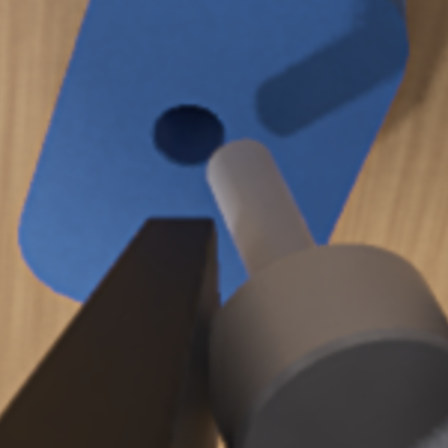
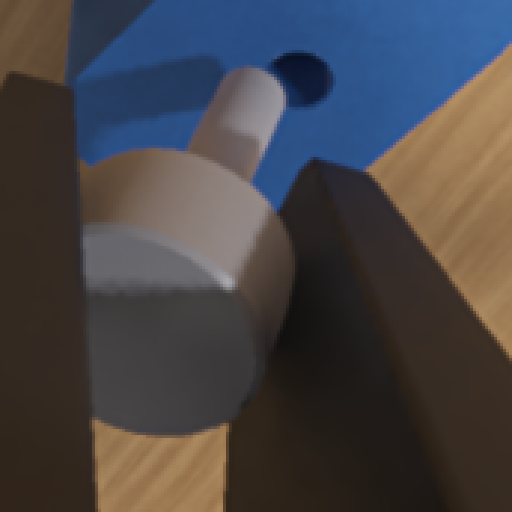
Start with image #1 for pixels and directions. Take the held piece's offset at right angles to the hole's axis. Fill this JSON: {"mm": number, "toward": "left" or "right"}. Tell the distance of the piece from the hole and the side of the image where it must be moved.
{"mm": 4.6, "toward": "left"}
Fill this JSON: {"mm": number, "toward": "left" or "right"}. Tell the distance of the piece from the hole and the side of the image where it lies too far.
{"mm": 4.6, "toward": "right"}
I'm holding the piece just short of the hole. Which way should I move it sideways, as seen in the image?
Left.
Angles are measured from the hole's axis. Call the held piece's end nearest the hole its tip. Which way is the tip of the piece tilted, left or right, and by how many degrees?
Left, 18 degrees
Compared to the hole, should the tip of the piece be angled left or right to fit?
Right.
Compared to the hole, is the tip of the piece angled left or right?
Left.
